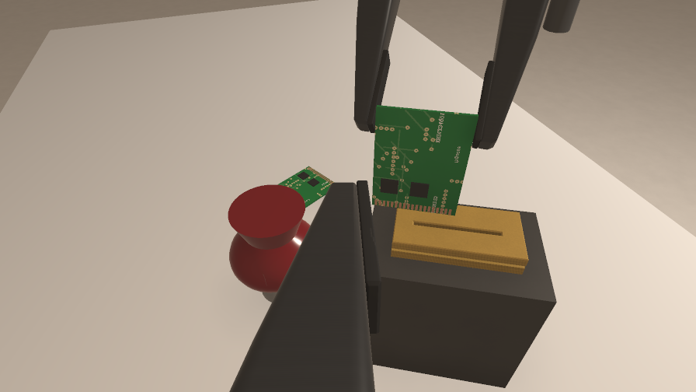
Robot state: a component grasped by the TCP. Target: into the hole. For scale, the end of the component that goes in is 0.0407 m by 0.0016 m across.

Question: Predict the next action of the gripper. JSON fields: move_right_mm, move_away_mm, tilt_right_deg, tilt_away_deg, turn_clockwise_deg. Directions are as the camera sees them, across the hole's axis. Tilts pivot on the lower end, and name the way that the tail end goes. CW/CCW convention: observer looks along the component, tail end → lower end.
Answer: {"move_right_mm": 22.2, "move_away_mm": -4.4, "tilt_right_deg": 0, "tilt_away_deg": 0, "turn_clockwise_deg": -1}
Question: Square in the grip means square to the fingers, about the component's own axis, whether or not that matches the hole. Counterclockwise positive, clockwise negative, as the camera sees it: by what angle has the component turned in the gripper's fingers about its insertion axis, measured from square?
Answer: 5°
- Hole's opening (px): (456, 228)
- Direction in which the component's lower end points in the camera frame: [0.01, 0.75, 0.67]
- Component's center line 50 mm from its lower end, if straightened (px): (425, 121)
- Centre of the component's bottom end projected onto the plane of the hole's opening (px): (412, 212)
